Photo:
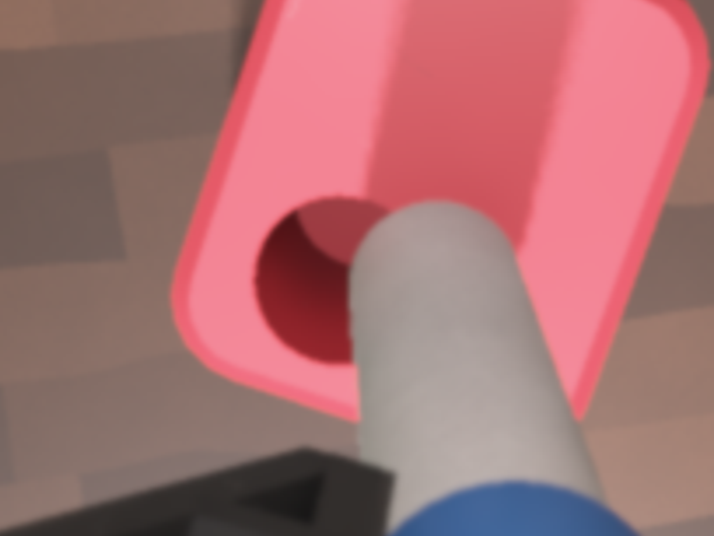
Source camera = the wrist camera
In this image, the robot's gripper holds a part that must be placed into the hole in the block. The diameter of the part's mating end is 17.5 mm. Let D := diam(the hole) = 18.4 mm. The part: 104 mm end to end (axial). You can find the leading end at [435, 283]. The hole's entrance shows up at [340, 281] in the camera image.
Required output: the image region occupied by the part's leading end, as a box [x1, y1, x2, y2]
[358, 207, 512, 357]
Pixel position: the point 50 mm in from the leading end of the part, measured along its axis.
[467, 434]
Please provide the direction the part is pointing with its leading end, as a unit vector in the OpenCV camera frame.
[-0.09, -0.20, 0.98]
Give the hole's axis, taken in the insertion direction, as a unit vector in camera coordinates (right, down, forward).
[0.00, -0.19, 0.98]
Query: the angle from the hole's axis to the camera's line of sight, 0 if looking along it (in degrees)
14°
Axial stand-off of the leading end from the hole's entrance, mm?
Unclear when looking along the axis: about 2 to 28 mm. A side view would settle it.
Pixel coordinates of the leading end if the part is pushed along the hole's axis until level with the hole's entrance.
[437, 268]
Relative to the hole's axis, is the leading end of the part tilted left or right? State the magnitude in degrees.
Left, 5°
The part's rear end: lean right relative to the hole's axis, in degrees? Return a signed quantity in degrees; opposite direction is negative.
5
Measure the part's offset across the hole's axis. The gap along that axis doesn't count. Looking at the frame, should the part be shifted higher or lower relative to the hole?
Lower
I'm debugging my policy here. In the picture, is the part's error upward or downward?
Upward
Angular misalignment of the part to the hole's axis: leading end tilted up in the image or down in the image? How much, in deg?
Up, 1°
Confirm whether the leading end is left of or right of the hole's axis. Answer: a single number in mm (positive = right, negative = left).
10
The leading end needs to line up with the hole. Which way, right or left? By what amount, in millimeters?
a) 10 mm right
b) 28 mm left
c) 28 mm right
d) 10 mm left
d
